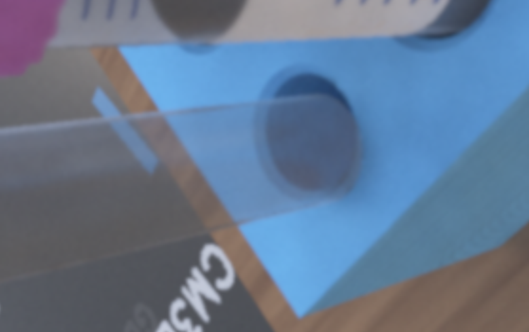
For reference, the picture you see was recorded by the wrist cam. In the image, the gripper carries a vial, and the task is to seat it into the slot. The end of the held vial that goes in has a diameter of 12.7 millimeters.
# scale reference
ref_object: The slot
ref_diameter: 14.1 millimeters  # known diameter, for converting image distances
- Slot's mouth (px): (302, 134)
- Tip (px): (324, 149)
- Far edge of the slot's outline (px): (260, 141)
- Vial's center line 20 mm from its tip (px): (202, 170)
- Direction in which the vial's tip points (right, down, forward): [0.71, -0.24, 0.67]
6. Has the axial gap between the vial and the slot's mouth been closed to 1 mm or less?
Yes
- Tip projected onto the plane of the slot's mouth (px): (325, 148)
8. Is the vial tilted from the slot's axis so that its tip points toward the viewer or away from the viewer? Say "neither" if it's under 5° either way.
neither
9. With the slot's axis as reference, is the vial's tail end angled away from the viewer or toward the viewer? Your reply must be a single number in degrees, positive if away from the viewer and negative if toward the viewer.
-0.4
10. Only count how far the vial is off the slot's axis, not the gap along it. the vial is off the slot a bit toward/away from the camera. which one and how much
toward, 3.3 mm
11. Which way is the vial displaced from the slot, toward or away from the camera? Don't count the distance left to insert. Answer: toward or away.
toward
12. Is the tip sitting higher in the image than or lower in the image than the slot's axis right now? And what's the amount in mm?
Lower, 2.2 mm
